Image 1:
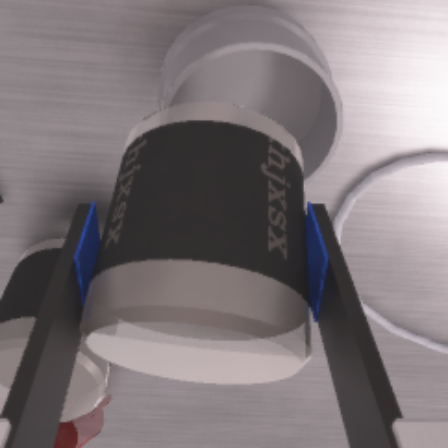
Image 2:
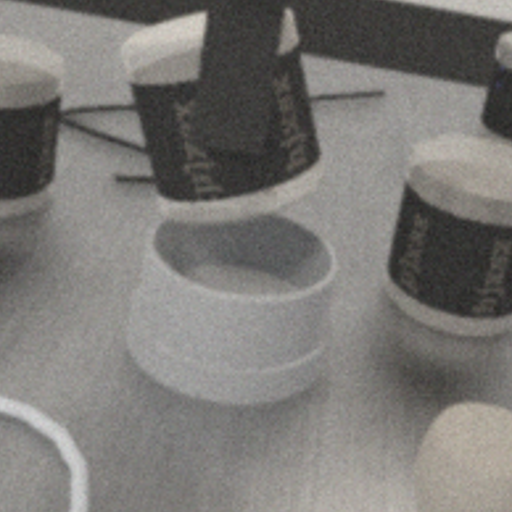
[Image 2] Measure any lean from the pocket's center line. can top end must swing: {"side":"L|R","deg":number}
{"side":"R","deg":21}
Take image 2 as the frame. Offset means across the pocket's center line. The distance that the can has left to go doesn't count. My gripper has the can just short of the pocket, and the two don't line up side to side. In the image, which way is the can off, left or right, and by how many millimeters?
Left, 2.0 mm
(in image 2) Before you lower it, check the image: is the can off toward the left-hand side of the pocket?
Yes
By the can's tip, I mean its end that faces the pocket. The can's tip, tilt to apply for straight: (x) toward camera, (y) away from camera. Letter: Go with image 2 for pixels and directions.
y
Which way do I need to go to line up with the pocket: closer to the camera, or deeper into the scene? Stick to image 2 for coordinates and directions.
Closer to the camera.
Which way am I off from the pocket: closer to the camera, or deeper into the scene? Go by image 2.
Deeper into the scene.
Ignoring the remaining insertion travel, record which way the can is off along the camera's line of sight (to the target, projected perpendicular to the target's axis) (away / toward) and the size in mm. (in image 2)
Away, 11.2 mm
